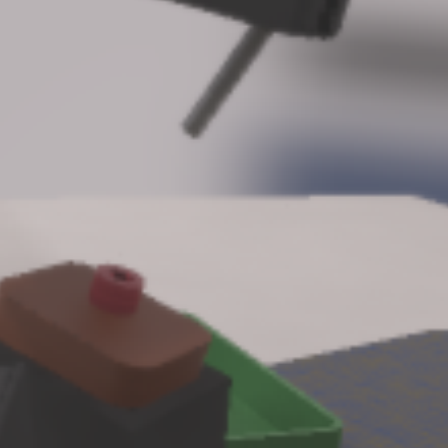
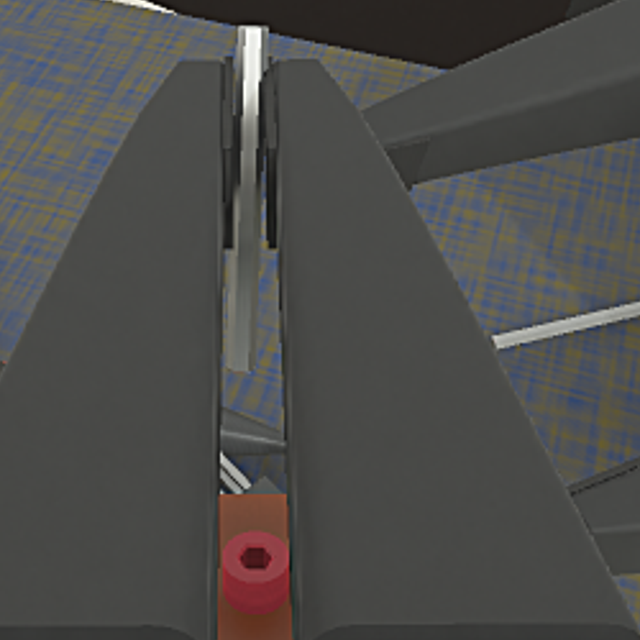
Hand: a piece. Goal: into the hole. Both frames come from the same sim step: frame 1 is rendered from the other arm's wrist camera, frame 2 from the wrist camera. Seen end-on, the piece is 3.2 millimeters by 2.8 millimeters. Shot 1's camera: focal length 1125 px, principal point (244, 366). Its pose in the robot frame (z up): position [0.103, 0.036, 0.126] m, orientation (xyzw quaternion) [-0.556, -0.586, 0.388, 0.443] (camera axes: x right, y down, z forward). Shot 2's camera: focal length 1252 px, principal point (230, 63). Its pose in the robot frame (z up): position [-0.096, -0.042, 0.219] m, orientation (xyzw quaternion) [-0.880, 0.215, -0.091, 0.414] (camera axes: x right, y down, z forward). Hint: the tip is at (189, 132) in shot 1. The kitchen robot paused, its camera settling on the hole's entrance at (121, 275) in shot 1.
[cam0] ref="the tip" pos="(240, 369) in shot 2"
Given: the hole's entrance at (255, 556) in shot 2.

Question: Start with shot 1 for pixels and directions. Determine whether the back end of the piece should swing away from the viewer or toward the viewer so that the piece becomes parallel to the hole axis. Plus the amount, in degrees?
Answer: 11° away

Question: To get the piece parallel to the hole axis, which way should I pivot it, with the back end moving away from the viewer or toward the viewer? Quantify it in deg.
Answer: 11° away

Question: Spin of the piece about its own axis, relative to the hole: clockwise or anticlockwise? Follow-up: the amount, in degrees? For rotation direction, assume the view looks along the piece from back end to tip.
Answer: 0°

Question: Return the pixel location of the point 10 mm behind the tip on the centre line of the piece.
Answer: (228, 76)

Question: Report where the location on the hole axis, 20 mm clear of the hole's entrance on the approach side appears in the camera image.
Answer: (160, 150)

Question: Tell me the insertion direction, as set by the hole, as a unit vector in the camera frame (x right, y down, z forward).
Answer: [-0.33, 0.86, 0.40]

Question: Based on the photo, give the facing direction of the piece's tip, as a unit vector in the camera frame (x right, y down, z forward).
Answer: [-0.56, 0.65, 0.52]

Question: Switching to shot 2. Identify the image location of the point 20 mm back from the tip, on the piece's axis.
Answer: (247, 184)

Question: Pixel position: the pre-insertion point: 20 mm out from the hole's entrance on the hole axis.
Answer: (254, 414)

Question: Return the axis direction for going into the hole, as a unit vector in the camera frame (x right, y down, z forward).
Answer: [0.02, 0.91, 0.41]

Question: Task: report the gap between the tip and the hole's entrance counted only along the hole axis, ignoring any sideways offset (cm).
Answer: 2.39

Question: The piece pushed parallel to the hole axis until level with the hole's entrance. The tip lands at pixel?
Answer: (243, 538)

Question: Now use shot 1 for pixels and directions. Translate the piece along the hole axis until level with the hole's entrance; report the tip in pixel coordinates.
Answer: (140, 281)

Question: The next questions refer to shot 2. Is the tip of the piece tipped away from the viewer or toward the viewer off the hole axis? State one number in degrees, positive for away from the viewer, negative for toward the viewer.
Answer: -19

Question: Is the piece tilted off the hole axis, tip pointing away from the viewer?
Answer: No

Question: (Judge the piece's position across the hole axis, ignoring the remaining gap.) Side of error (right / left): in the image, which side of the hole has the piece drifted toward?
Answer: Left

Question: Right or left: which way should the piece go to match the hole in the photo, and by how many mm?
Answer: Right, 1.4 mm
